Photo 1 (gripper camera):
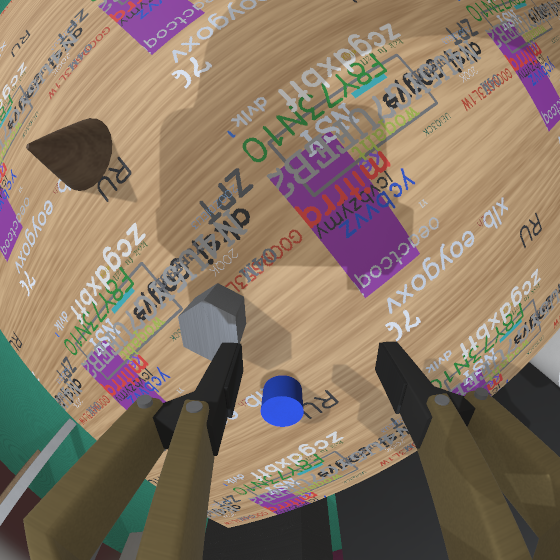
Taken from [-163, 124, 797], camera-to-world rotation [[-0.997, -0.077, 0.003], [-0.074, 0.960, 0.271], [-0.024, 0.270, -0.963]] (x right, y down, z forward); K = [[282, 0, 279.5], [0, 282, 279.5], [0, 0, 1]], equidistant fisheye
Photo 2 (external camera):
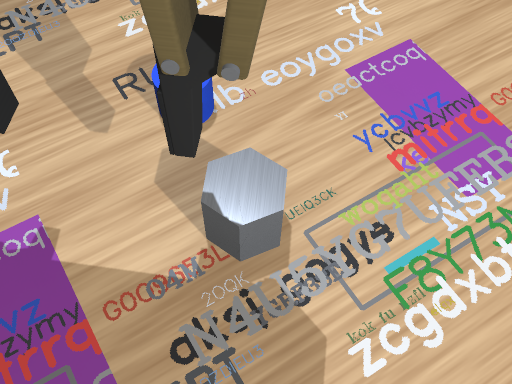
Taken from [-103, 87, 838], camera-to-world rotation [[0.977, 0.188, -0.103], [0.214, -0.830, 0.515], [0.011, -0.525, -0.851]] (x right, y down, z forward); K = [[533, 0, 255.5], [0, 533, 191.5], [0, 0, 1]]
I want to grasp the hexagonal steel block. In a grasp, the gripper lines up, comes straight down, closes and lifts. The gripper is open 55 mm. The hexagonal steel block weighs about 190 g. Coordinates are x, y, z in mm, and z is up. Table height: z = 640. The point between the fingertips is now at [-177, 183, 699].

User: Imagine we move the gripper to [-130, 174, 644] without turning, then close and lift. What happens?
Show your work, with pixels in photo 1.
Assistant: Open fingertips: [179, 287] and [271, 288]
Their height above the table: 4 mm
Way in: clear.
The fingers overlap it by 26 mm from their tips.
They meet a corner or a slope.
That's too steep for friction to hold.
Answer: It slips out as the fingers close.
